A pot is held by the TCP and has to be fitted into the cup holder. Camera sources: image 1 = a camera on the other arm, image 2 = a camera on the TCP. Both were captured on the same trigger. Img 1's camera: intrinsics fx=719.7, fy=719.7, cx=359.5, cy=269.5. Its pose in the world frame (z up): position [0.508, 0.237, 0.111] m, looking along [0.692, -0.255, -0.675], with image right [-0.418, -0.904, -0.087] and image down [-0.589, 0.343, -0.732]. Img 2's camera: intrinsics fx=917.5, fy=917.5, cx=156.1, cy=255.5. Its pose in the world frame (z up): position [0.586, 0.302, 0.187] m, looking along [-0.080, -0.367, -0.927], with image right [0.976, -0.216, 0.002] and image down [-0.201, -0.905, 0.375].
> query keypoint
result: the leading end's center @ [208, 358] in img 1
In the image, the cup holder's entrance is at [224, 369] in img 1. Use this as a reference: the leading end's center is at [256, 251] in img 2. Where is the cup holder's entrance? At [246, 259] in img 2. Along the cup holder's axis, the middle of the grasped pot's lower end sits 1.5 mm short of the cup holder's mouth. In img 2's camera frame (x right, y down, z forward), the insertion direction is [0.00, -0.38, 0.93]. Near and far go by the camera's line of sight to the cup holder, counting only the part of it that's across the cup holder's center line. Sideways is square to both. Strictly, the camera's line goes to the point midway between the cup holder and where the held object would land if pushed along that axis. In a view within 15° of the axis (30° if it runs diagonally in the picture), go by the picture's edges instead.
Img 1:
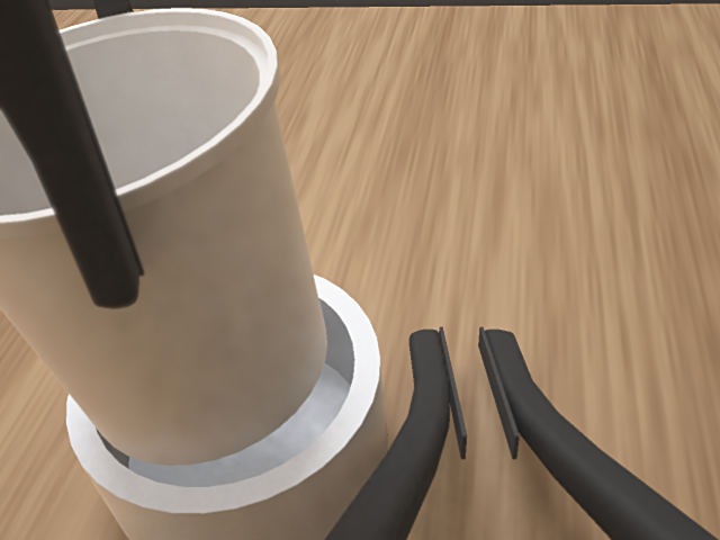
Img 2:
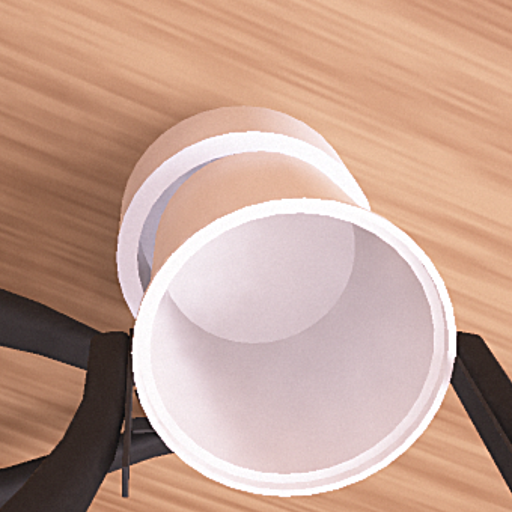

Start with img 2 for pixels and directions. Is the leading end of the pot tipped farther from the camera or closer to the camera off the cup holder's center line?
Farther
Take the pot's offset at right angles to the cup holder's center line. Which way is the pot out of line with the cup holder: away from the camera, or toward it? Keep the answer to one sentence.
It is out of line toward the camera.
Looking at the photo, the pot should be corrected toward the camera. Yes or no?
No
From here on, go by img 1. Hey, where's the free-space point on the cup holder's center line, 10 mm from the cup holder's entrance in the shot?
[210, 327]
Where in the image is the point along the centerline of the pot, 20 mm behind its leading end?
[167, 270]
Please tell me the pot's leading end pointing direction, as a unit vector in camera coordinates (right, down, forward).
[0.16, 0.72, 0.68]
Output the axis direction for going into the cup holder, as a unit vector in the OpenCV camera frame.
[0.09, 0.73, 0.68]
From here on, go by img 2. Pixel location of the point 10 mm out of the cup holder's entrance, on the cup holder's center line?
[251, 279]
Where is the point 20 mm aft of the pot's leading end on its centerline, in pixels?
[269, 287]
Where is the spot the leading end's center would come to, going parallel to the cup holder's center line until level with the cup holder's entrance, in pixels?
[255, 248]
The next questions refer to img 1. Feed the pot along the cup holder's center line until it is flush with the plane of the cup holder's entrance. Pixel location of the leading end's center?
[210, 364]
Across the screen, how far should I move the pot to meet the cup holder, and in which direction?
1.8 mm to the right
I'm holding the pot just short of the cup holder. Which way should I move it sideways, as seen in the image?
Right.
